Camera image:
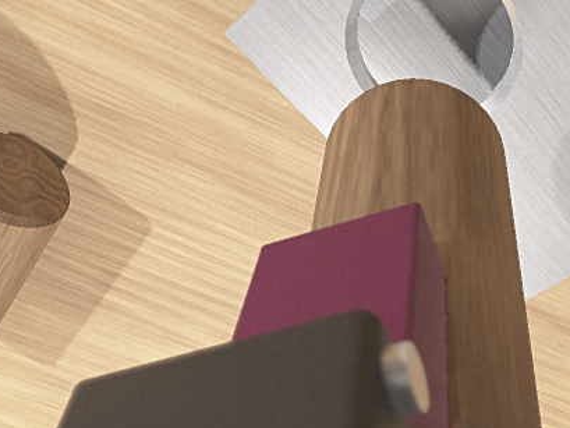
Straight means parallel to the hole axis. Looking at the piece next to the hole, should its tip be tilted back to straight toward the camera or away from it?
Its tip should be tilted back toward the camera.
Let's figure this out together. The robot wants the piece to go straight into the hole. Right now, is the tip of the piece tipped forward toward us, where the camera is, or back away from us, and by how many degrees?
Back away from us, 6 degrees.
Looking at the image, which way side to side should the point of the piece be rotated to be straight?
Right
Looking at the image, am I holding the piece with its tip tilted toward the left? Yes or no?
Yes
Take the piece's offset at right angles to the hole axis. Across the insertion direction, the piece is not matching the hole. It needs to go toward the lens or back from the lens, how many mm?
Toward the lens, 2.2 mm.
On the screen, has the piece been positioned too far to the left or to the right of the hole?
It has been positioned too far to the right.
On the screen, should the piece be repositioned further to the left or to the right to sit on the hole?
It should be repositioned further to the left.
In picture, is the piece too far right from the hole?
Yes
